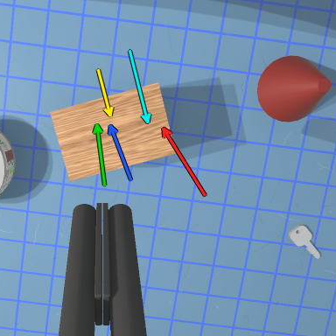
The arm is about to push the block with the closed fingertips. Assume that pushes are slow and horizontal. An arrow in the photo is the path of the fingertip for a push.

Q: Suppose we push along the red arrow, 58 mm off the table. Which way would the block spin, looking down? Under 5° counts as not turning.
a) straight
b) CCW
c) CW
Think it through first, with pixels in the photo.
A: The push goes from (204, 194) to (163, 128).
In the photo, it goes mostly up.
The center of mass is at (111, 130).
The push's line passes right of the center of mass.
Pushing up, right of the center of mass, turns it counterclockwise.
Answer: b
